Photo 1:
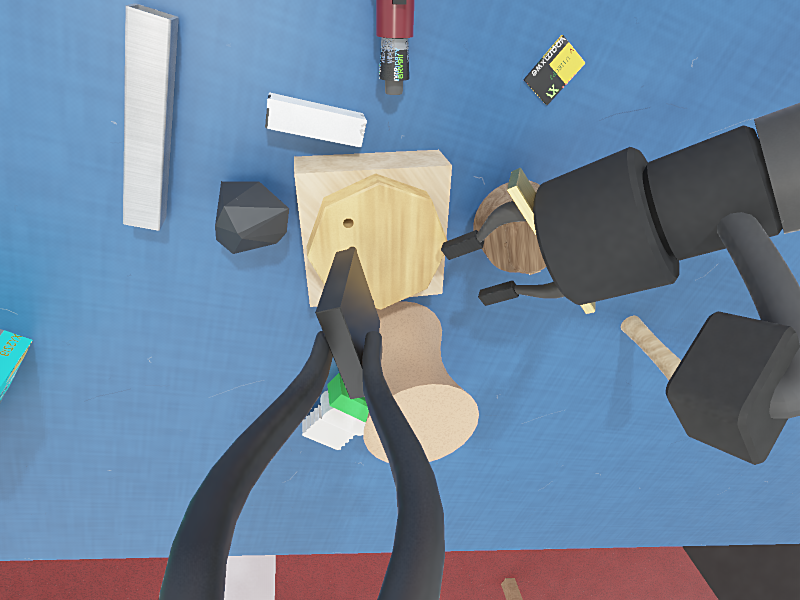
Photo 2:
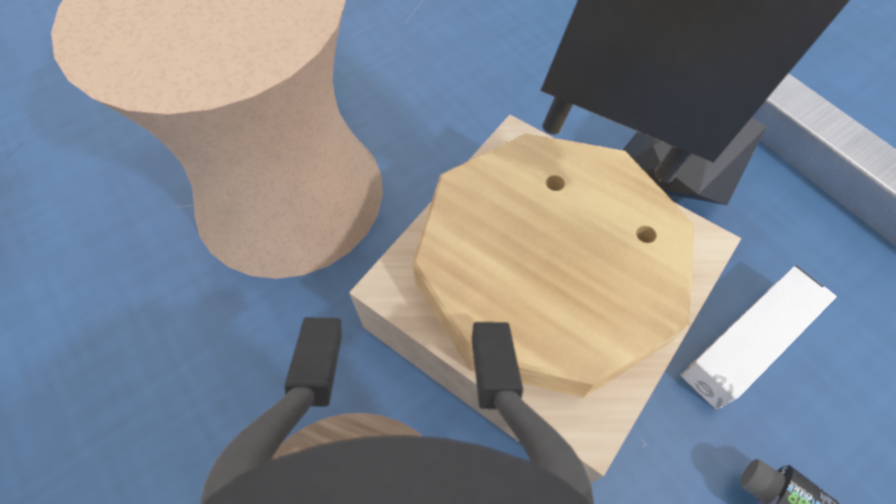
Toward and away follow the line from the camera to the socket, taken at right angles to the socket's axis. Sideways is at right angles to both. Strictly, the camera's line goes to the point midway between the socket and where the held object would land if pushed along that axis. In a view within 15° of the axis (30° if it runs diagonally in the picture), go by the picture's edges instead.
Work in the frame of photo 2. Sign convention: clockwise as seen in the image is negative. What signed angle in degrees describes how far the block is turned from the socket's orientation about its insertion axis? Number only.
15
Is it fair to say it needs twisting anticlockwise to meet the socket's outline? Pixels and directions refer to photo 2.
No
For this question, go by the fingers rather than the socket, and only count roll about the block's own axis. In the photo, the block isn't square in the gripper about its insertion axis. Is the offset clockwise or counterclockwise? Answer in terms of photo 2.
Counterclockwise
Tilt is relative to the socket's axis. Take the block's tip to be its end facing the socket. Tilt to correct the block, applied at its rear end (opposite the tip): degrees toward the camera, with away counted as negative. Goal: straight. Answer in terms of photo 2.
10°
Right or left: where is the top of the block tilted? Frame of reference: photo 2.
right
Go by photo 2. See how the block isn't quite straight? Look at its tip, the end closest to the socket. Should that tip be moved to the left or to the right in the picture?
Right
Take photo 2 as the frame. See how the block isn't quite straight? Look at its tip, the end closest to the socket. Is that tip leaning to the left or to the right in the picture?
Left
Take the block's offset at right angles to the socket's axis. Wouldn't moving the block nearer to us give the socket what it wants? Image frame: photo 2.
No
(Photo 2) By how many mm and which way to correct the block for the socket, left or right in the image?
3.8 mm right
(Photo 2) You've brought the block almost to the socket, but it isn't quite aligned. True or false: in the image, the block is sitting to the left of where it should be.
True
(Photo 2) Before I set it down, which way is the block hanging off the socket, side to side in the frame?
Left
